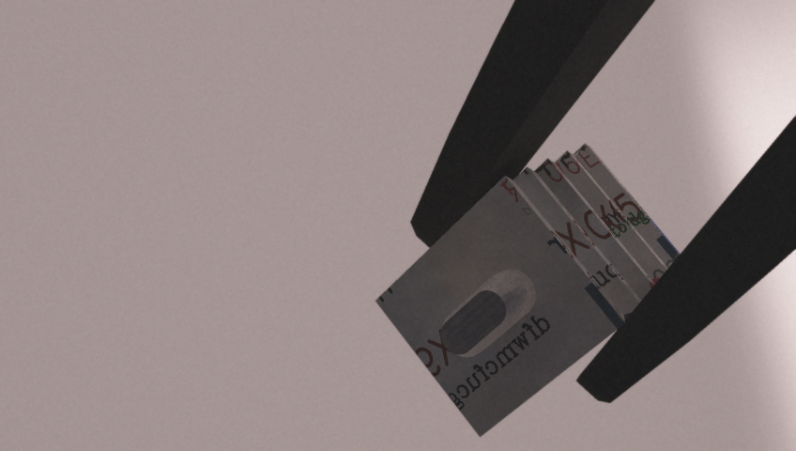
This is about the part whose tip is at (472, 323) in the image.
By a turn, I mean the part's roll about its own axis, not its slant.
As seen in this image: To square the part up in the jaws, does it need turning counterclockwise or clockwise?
Counterclockwise
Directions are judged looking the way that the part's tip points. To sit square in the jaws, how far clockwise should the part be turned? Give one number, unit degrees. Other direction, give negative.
10.7
